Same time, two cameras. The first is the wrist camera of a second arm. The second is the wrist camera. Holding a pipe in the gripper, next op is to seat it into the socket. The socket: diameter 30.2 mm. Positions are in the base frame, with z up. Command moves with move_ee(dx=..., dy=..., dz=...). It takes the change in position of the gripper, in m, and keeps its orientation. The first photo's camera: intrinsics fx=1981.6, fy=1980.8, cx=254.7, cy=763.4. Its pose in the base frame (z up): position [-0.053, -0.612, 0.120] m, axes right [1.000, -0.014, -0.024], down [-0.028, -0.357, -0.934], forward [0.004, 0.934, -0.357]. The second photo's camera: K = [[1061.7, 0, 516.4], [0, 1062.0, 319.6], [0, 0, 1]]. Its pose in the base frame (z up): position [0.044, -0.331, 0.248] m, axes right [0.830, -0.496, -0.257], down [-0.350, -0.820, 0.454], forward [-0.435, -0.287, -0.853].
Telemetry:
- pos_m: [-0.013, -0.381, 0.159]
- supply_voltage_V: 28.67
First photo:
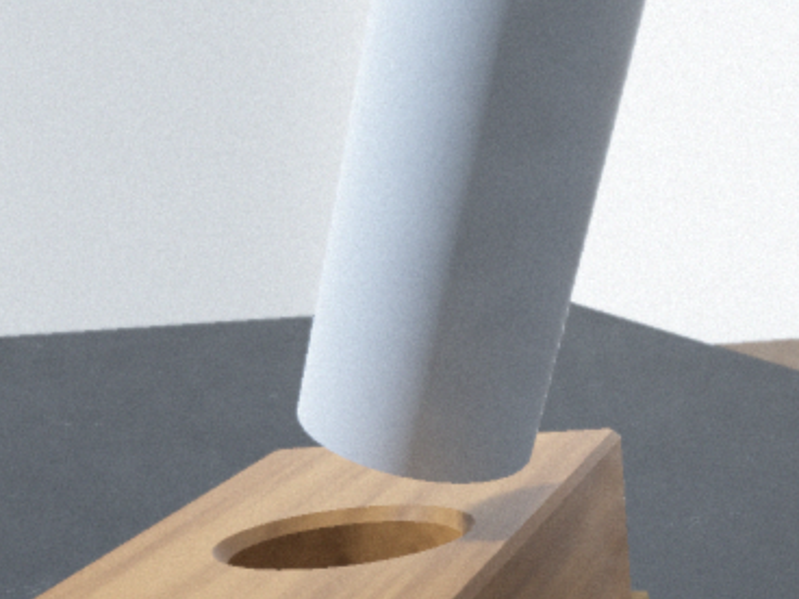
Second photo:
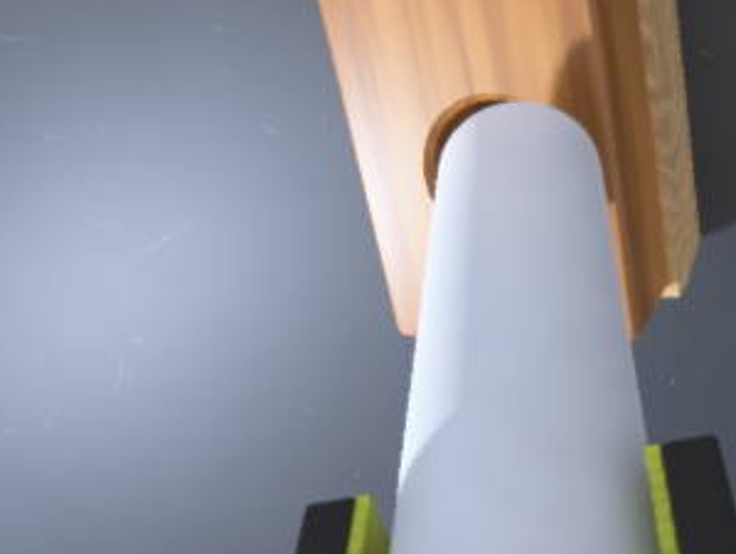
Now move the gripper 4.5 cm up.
move_ee(dx=0.000, dy=0.000, dz=0.045)

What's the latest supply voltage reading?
28.67 V
